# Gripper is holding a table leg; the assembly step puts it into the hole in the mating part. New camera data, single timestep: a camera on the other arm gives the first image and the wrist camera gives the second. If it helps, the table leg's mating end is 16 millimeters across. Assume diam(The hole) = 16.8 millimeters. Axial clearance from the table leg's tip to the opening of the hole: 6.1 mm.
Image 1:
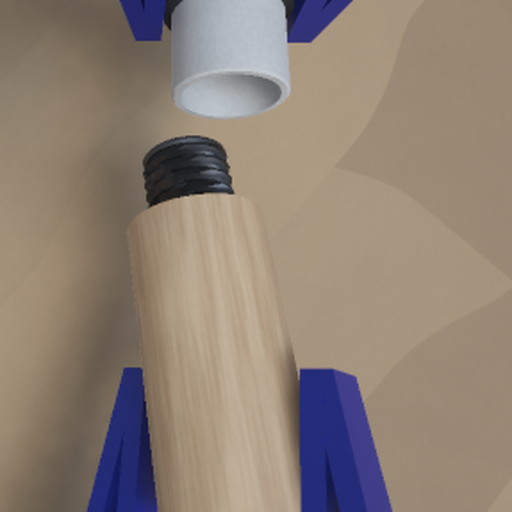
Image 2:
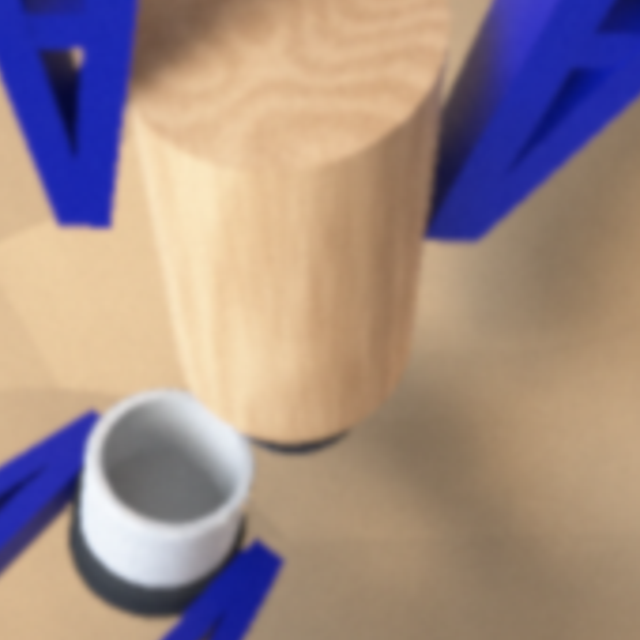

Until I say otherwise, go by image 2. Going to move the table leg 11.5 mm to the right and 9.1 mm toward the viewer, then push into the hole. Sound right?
No. That move goes the wrong way. Tilt the table leg's back end 10° to the right and 8° away from the viewer, pivoting on its tip. Move the table leg 11.5 mm to the left and 9.1 mm toward the viewer. Then guide it straight in.
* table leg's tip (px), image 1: x=183, y=156
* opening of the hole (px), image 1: x=230, y=97
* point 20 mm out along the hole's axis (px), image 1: x=234, y=212
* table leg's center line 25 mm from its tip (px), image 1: x=204, y=284
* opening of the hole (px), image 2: x=171, y=459
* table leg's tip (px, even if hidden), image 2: x=295, y=395
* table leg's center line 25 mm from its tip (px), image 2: x=290, y=283
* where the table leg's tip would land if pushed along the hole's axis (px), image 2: x=285, y=422
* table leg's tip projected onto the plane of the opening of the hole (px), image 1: x=183, y=126
